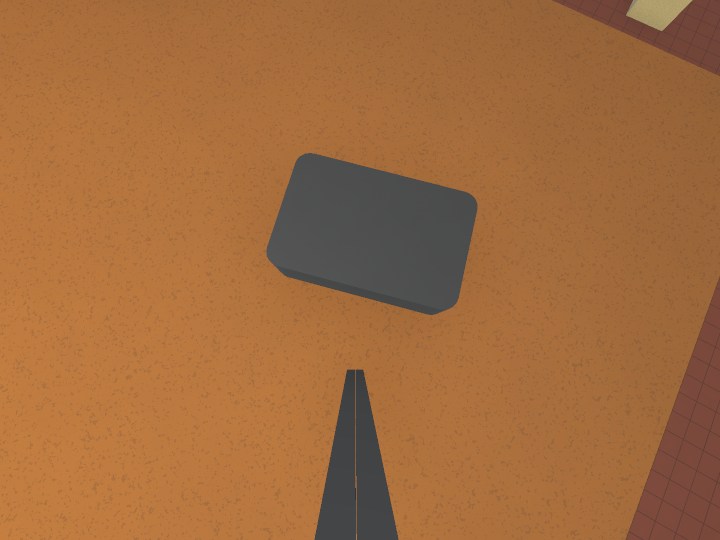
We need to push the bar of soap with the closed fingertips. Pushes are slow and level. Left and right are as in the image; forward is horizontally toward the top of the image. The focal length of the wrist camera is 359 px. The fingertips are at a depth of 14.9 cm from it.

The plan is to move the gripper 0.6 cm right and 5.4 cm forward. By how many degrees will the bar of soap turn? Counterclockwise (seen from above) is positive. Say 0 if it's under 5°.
0
